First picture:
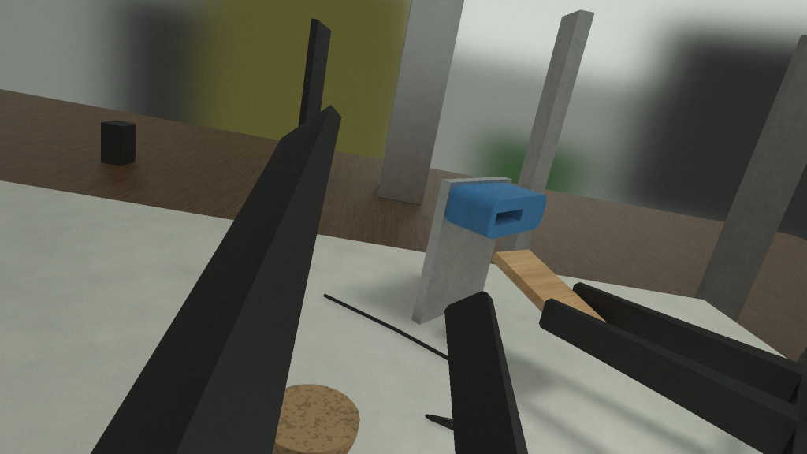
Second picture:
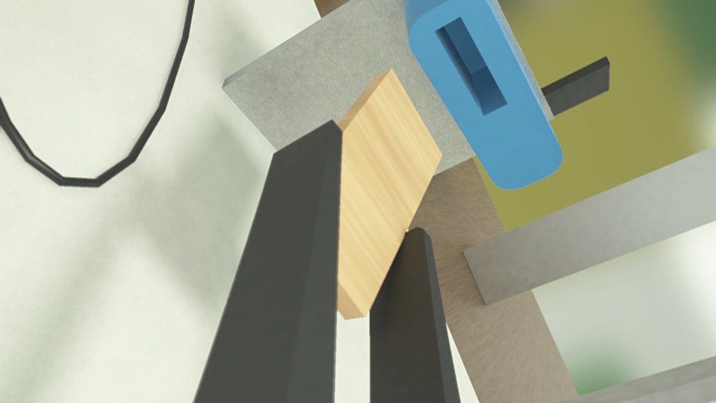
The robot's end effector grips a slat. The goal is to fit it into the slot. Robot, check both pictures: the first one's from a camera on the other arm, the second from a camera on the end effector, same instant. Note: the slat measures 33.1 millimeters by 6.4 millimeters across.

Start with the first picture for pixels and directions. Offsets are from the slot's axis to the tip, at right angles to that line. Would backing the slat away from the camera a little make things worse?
Yes
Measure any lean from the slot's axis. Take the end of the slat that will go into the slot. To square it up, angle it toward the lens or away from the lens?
Toward the lens
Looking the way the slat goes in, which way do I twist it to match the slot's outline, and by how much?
Clockwise, 2°
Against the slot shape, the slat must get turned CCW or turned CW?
CW
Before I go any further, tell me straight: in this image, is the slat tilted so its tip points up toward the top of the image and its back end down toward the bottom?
Yes
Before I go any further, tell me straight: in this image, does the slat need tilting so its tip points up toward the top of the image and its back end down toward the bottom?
No
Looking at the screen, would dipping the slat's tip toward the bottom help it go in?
Yes
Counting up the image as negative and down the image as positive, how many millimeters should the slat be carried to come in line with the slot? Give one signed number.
-22.3 mm
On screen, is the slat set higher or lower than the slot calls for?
lower
